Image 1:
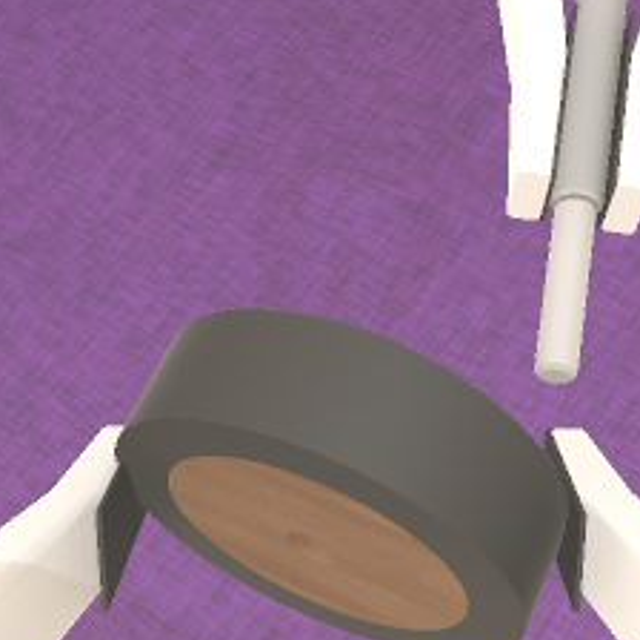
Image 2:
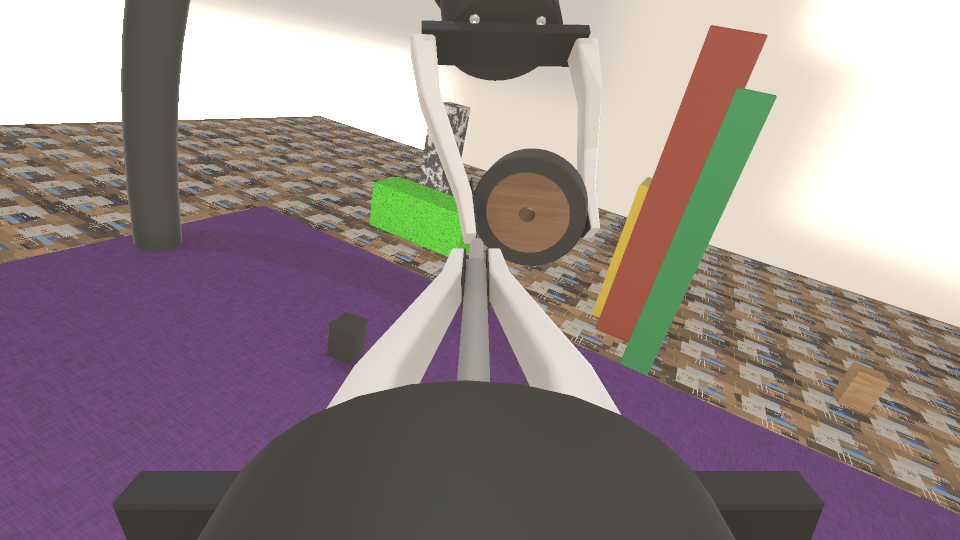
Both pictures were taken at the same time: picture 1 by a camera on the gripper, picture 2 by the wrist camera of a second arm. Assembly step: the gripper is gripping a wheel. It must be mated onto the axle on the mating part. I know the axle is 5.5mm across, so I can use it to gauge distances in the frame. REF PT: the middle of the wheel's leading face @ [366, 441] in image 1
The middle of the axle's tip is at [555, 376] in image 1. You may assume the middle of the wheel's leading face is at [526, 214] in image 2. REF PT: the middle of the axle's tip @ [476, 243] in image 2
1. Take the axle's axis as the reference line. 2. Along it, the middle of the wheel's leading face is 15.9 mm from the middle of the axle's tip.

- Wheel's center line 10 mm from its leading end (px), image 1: [333, 512]
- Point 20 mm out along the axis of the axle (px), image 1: [537, 523]
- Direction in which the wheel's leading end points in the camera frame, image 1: [0.40, -0.83, 0.38]
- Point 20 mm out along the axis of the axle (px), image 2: [476, 229]
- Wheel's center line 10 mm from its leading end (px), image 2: [530, 207]
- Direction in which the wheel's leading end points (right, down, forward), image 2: [-0.25, 0.44, -0.86]
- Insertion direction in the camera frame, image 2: [0.00, 0.37, -0.93]
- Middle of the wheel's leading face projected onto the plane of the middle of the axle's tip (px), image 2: [530, 224]
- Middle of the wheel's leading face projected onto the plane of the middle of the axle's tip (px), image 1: [387, 322]

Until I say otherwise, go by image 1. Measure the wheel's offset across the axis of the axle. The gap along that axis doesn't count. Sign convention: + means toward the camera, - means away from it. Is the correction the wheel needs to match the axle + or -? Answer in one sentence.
The correction is -.

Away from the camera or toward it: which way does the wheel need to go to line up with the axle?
away

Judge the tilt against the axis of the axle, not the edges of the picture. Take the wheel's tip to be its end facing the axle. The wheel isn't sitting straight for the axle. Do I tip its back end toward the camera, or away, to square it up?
Away

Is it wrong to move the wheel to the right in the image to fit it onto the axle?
No

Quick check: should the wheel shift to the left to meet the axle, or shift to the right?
It should shift to the right.

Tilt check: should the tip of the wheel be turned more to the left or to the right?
left

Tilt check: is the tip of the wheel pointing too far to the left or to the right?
right
